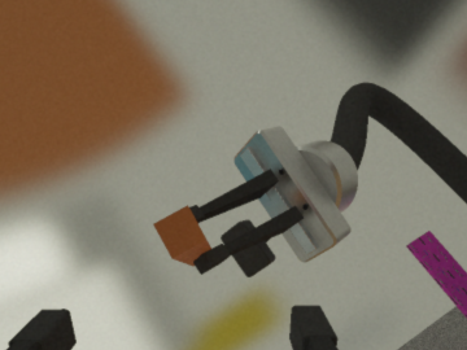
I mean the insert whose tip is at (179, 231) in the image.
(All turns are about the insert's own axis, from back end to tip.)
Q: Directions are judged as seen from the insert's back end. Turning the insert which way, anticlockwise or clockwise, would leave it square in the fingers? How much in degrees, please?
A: clockwise, 5°
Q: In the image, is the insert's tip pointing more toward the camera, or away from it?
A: toward
